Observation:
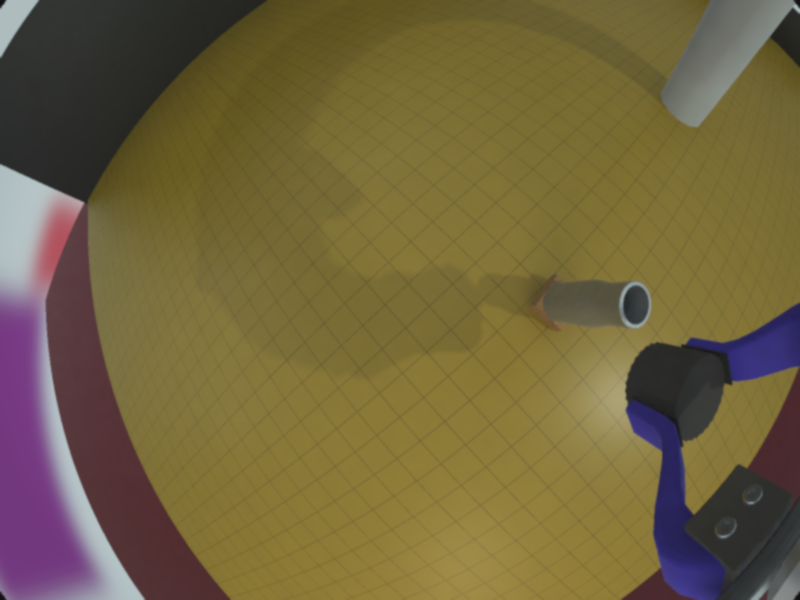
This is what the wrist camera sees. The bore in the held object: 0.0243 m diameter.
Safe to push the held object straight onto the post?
No. Shift the held object 29.7 mm up in the image and 9.7 mm away from the camera. Then guide it straight on.
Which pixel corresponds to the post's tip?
(636, 304)
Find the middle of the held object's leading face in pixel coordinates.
(651, 379)
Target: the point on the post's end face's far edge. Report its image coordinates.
(650, 308)
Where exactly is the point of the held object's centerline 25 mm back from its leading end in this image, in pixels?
(697, 396)
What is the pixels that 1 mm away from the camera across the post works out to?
1.4
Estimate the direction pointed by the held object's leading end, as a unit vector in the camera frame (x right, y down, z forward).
[0.04, -0.03, 1.00]
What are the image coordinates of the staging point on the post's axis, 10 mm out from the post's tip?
(650, 305)
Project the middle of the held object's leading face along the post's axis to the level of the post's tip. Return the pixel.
(611, 366)
